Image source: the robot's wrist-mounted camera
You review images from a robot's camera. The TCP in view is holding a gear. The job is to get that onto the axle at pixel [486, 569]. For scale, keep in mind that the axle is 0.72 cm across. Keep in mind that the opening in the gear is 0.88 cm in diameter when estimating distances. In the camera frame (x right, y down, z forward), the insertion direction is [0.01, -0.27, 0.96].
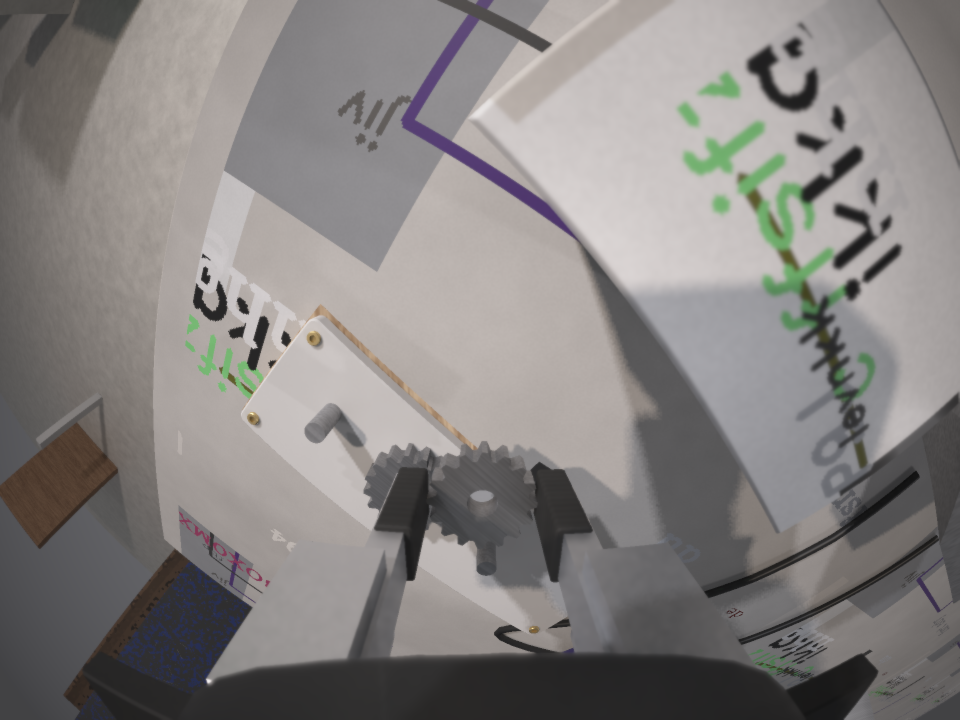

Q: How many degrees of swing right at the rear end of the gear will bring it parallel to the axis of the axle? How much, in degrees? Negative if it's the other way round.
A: -1
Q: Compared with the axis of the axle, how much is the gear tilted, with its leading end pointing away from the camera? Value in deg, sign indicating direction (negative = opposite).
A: 7
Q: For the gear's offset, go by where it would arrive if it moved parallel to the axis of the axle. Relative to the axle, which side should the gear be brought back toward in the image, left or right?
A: Right
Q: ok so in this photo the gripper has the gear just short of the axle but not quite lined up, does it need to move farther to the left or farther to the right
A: farther to the right
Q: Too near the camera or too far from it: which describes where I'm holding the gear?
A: Too near the camera.
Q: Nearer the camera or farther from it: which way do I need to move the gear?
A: Farther from it.
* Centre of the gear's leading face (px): x=482, y=489
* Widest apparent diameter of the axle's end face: 20 px
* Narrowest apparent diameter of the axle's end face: 14 px
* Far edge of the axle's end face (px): x=486, y=575
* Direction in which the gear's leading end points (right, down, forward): [0.00, -0.15, 0.99]
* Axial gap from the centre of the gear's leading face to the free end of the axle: 3 mm
